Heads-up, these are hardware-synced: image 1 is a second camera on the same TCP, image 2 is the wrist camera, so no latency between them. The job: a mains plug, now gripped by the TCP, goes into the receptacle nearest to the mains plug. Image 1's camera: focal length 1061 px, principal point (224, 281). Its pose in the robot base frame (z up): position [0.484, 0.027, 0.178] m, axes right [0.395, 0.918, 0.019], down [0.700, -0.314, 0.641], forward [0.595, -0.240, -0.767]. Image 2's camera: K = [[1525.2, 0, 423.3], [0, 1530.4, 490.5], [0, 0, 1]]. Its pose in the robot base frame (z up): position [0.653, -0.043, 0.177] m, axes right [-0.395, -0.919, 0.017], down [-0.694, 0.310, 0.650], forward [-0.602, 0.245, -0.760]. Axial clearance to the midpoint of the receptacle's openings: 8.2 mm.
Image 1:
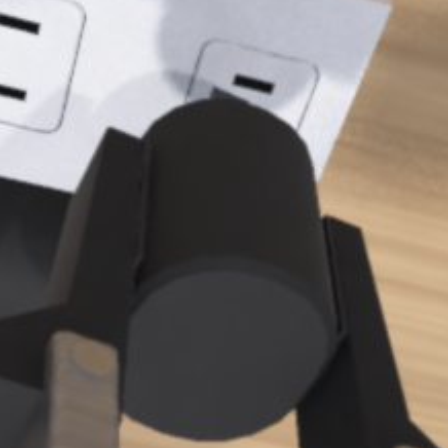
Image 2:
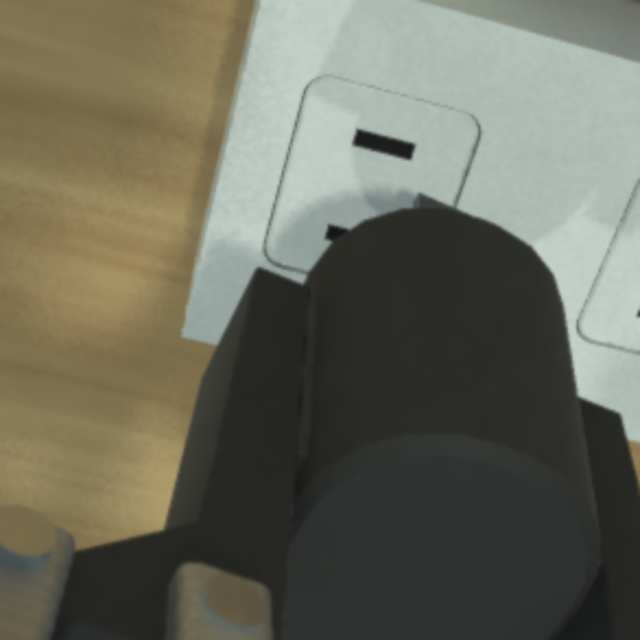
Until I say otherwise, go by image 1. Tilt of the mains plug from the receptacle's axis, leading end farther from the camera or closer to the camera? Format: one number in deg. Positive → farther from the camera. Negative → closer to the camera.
0

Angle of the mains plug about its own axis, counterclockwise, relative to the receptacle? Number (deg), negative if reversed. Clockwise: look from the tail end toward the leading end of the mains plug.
-10

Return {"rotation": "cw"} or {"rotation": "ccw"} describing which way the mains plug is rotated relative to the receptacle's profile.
{"rotation": "cw"}

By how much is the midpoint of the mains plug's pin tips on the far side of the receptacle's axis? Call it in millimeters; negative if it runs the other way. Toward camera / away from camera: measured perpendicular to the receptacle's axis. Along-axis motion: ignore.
-3.1

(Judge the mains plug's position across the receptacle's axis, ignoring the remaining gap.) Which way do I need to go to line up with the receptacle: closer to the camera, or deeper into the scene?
Deeper into the scene.

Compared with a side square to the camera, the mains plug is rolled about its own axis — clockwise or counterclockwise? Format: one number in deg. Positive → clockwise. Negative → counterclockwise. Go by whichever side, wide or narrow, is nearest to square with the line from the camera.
27
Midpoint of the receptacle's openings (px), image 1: (242, 115)
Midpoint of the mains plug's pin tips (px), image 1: (212, 126)
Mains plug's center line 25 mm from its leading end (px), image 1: (213, 218)
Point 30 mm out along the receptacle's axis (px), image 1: (248, 220)
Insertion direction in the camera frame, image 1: [-0.02, -0.64, 0.77]
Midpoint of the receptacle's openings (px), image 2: (369, 192)
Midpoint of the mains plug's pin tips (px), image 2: (415, 251)
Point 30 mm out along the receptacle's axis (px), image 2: (366, 342)
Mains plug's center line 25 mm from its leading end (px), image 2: (419, 383)
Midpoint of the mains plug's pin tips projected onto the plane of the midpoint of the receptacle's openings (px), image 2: (414, 214)
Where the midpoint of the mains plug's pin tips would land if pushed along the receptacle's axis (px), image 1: (211, 101)
